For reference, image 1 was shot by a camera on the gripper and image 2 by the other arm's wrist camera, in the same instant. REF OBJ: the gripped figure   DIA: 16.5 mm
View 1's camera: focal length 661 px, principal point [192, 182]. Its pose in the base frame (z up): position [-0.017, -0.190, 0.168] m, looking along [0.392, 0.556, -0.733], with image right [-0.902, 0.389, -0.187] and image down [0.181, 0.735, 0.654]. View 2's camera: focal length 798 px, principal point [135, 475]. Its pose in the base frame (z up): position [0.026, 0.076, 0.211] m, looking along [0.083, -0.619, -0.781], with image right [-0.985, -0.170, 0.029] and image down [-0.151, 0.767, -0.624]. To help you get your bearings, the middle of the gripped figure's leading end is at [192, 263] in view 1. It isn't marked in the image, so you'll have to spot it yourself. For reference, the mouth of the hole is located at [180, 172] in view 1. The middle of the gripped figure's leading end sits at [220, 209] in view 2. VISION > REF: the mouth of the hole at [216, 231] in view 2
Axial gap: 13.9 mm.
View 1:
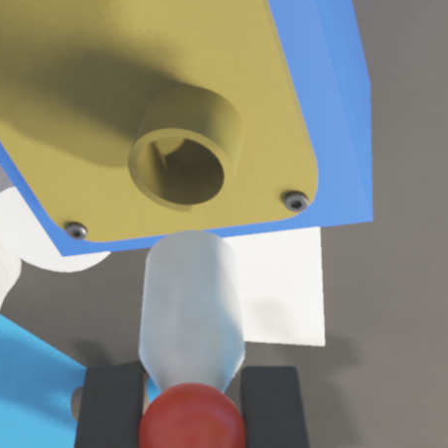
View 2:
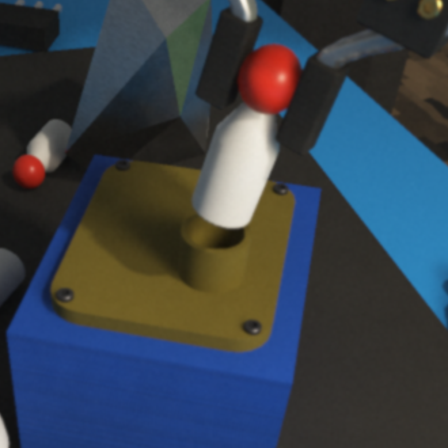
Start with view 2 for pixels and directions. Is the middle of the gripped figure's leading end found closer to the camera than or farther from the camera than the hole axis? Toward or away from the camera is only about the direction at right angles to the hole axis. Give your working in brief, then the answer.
View 2: leading end at [220, 209], hole at [216, 231]
View 1: leading end at [192, 263], hole at [180, 172]
Let g be the gap along the axis, d the offset away from view 2's camera, and s the offset to the right in view 2
s ≈ 0.5 mm
In view 2 it looks 5.7 mm out along the axis: 0.83 g + 0.56 d = 5.7
In view 1 it looks 15.1 mm out along the axis: 0.67 g - 0.58 d - 0.46 s = 15.1
Solving: g = 13.9 mm, d = -10.4 mm
=> closer
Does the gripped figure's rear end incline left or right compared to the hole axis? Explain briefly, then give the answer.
Leading end at [220, 209]
30 mm back along its center line: [262, 101]
If it were straight, that would be at [235, 97]
The difference has a component of 27.4 px right
At about 4.24 px/mm, that's 27.4 / 4.24 = 6.5 mm
Its rear end leans asin(6.5 / 30) = 13° that way, so its leading end points left
=> right
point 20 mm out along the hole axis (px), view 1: [156, 250]
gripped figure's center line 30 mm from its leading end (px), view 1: [192, 405]
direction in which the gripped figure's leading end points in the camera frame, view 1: [0.00, -0.58, 0.82]
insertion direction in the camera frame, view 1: [0.19, -0.65, 0.73]
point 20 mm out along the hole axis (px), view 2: [224, 167]
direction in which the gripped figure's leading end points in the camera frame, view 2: [-0.24, 0.60, 0.76]
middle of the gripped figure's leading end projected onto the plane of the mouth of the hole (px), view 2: [215, 253]
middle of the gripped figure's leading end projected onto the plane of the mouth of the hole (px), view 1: [205, 210]
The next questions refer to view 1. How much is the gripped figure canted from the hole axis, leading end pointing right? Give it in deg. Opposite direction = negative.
-9
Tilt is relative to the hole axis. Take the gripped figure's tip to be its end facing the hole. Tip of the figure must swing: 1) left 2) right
2
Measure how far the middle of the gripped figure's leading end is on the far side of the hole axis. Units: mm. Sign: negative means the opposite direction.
8.0
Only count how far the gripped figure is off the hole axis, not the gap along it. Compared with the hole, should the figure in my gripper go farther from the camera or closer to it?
It should go closer to the camera.
